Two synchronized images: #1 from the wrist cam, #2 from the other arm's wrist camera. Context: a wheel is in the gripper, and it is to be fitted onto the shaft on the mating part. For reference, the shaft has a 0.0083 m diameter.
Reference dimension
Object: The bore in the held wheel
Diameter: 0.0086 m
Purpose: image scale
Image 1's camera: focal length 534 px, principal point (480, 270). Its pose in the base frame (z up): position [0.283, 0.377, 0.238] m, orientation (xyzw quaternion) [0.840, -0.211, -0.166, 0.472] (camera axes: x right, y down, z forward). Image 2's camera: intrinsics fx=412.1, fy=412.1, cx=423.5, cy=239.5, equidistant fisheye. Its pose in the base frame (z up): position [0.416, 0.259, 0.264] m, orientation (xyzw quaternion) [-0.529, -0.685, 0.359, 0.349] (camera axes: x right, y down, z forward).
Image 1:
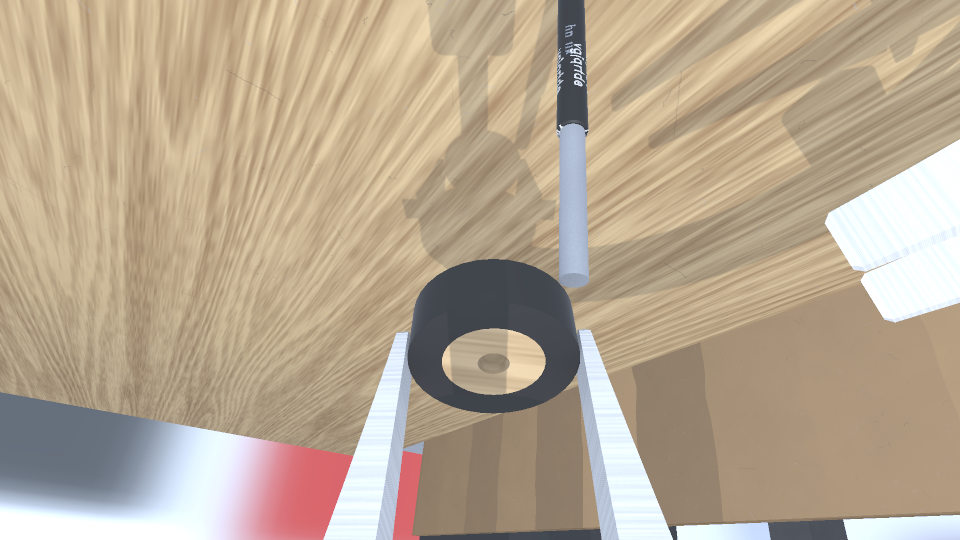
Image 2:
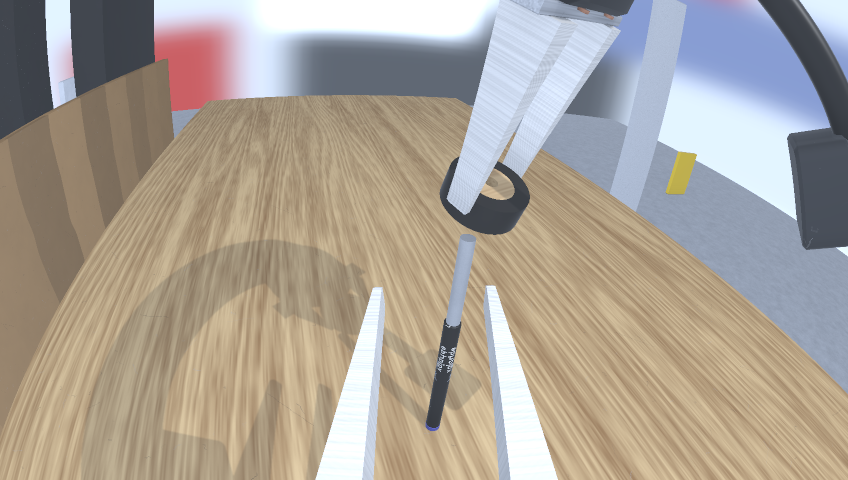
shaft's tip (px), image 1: (573, 280)
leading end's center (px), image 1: (492, 317)
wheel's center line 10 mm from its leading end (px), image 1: (493, 343)
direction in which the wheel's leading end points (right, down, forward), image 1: [0.01, -0.66, 0.75]
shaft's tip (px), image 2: (468, 237)
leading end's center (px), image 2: (478, 204)
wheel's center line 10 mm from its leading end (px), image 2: (485, 191)
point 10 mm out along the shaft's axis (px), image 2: (471, 220)
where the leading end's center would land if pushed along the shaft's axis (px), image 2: (476, 218)
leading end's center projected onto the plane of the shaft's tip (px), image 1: (494, 292)
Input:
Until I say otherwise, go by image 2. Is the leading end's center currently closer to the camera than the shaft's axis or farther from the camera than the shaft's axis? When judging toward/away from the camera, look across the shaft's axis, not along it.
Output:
farther
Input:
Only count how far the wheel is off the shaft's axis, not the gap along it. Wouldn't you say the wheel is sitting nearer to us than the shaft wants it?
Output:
No
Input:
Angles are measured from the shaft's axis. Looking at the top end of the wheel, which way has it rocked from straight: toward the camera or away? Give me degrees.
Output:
Toward the camera, 14°
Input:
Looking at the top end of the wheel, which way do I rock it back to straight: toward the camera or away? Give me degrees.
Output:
Away from the camera, 14°
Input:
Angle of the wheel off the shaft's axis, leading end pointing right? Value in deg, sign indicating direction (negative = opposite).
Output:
-14
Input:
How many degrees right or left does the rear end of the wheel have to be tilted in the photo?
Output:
14° left.
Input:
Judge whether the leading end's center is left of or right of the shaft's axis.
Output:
right
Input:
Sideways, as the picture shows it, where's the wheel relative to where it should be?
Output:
Too far right
